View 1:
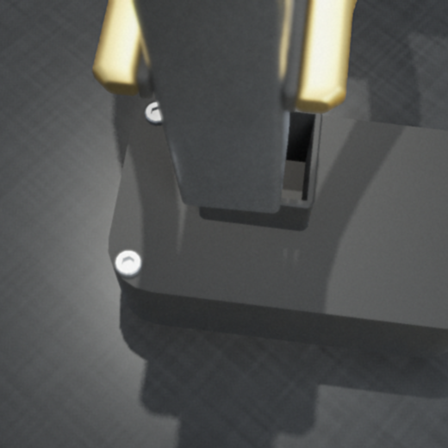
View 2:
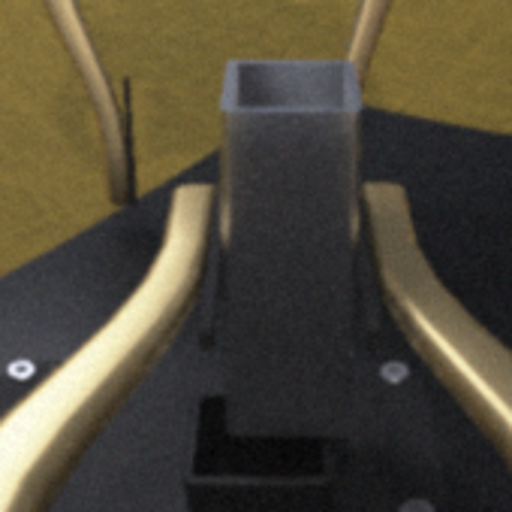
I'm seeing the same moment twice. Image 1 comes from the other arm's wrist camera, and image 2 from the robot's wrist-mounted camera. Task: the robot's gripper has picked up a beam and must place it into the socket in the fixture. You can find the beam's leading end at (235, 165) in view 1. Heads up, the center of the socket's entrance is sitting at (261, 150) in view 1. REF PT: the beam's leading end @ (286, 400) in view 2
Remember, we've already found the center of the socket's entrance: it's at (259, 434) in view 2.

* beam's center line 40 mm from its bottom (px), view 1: (224, 37)
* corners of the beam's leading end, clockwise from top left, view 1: (194, 118), (289, 126), (279, 213), (180, 204)
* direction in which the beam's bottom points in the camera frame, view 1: [0.04, 0.31, 0.95]
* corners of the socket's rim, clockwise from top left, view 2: (200, 394), (320, 392), (324, 475), (191, 477)
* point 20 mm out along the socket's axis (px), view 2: (250, 356)
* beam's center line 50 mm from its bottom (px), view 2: (290, 169)
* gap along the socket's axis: 2.9 mm
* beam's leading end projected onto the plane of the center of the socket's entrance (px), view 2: (287, 410)
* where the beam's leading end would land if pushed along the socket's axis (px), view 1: (235, 172)
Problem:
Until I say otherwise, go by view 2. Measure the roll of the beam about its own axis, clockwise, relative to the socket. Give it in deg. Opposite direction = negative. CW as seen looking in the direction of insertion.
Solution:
0
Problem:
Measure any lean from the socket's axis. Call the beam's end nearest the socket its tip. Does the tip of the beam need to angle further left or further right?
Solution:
Further right
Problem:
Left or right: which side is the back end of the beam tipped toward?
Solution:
Right
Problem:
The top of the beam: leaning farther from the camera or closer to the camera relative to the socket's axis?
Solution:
farther
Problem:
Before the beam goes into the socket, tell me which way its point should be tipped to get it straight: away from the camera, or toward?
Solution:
Away
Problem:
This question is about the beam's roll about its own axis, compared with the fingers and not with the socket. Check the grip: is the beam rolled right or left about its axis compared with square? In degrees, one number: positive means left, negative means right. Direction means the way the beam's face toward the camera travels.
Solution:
0
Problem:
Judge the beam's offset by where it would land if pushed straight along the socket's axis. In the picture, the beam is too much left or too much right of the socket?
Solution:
Too much right
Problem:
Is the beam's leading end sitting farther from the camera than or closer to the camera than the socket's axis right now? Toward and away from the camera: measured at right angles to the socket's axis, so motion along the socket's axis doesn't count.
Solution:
farther
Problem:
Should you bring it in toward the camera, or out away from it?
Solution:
In toward the camera
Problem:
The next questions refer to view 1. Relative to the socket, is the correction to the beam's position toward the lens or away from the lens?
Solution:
Away from the lens
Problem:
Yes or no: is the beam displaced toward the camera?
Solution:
Yes
